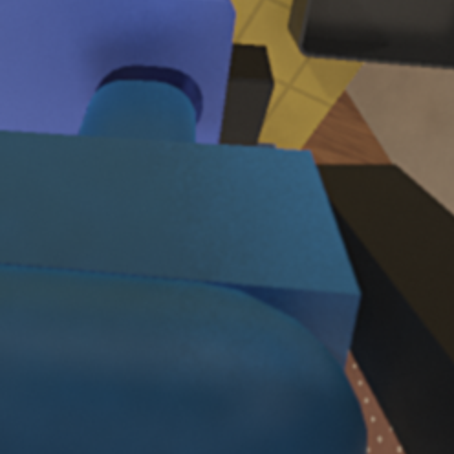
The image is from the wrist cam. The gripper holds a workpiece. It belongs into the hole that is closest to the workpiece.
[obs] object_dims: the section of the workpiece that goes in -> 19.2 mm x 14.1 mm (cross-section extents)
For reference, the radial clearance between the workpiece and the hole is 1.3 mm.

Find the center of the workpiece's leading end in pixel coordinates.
(141, 114)
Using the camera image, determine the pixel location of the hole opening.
(148, 104)
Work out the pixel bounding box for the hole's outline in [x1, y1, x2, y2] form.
[94, 65, 203, 141]
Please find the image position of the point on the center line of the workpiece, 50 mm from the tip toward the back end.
(97, 374)
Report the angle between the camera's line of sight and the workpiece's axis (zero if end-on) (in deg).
30°
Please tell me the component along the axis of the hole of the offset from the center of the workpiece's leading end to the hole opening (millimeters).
10.4 mm
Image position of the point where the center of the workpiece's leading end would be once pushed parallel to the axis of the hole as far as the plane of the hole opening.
(141, 88)
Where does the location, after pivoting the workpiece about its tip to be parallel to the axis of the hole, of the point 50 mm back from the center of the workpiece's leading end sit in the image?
(138, 372)
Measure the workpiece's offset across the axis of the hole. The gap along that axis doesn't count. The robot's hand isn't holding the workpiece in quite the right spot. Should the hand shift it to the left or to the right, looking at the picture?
It should shift it to the right.
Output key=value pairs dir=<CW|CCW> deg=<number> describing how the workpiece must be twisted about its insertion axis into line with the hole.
dir=CW deg=3
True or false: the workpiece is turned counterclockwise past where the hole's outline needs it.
True
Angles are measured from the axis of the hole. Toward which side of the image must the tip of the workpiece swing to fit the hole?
Left
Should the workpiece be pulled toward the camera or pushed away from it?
pushed
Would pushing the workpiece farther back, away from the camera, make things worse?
No
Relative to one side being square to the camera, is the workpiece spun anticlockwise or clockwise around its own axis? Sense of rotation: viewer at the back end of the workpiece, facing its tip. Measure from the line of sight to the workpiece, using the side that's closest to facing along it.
anticlockwise
